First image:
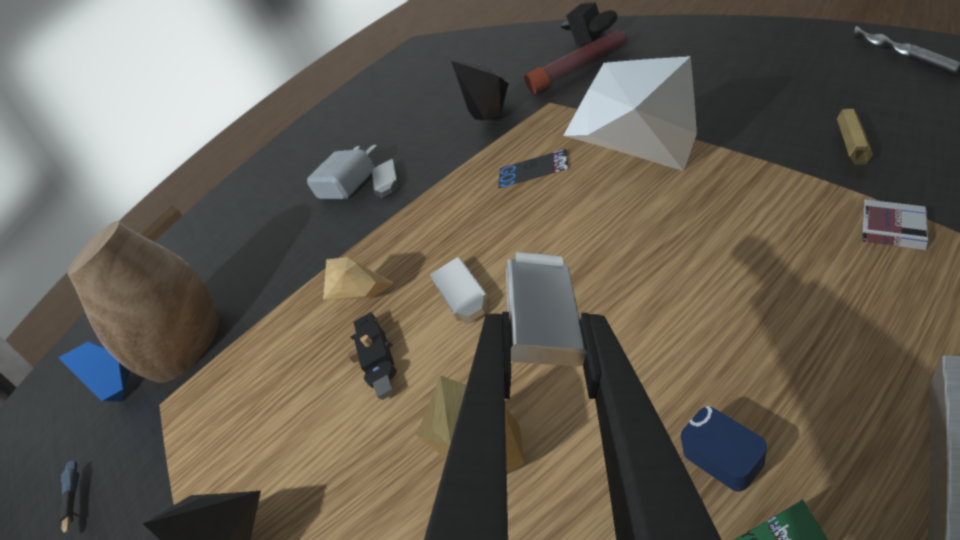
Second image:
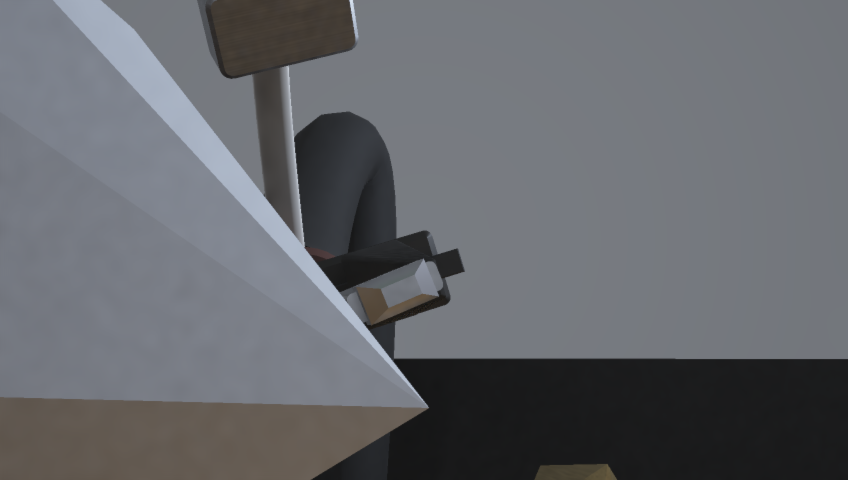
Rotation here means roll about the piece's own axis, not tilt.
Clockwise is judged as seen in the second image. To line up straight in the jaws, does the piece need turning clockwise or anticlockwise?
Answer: Clockwise

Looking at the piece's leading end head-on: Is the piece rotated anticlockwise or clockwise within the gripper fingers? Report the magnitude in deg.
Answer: 5 degrees anticlockwise

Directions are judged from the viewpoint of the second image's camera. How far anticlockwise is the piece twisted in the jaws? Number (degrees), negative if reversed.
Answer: +5
